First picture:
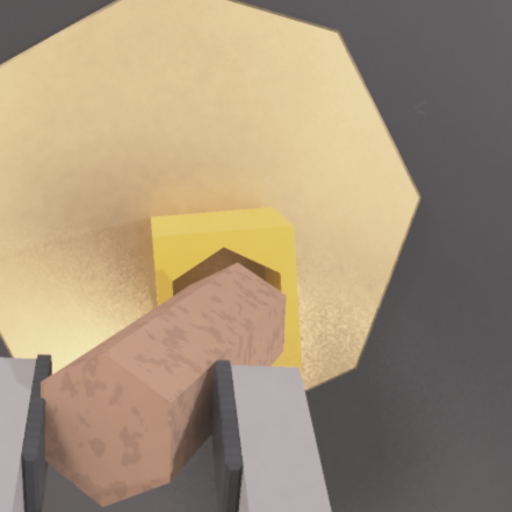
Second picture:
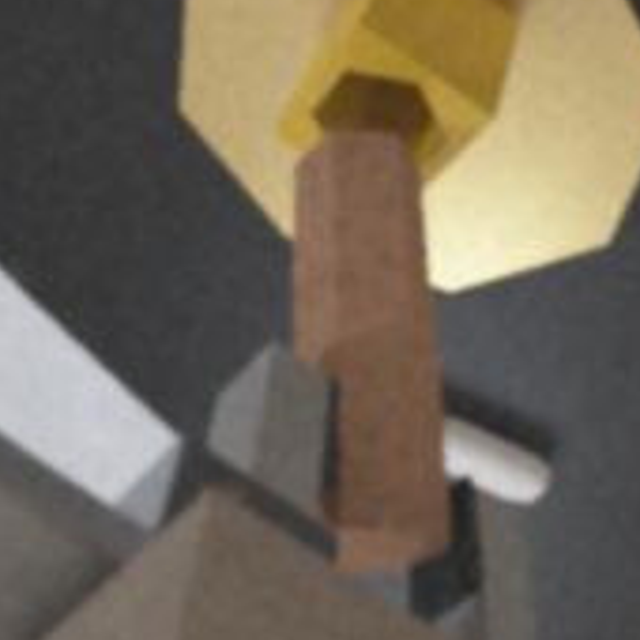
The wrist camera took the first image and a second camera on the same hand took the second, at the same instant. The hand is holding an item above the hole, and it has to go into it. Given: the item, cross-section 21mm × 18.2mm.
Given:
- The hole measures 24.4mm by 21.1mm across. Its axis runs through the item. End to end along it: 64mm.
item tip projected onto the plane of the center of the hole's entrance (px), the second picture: (375, 127)
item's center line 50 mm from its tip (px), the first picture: (141, 398)
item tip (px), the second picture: (357, 168)
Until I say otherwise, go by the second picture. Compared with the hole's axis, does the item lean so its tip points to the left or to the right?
left
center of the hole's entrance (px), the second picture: (378, 126)
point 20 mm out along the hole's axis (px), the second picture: (347, 201)
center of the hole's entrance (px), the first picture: (228, 307)
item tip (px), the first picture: (235, 317)
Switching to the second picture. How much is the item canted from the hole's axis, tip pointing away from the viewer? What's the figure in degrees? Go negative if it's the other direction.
-6
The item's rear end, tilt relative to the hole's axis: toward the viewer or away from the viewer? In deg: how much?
away, 6 degrees
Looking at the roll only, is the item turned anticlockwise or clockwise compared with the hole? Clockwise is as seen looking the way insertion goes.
clockwise
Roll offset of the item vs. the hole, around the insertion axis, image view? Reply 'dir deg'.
cw 6
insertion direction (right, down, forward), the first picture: [0.12, -0.15, 0.98]
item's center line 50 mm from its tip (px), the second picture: (370, 455)
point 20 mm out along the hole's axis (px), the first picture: (238, 331)
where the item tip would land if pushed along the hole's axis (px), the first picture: (230, 304)
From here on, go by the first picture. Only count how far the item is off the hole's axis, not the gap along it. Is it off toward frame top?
Yes
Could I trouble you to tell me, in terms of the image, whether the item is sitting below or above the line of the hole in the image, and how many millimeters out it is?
Above, 0.6 mm
